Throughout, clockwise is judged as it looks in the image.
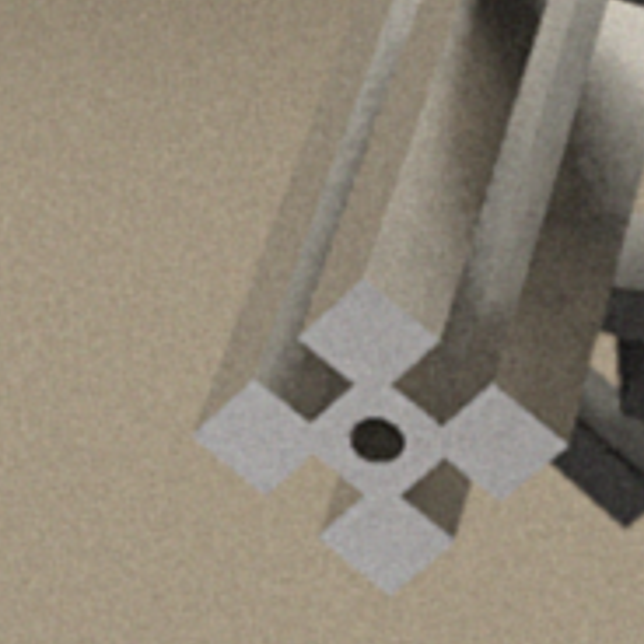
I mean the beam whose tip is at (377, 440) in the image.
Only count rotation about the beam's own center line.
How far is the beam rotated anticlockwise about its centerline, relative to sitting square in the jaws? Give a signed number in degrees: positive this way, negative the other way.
-20
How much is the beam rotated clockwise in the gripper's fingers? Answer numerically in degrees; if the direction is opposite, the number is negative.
20
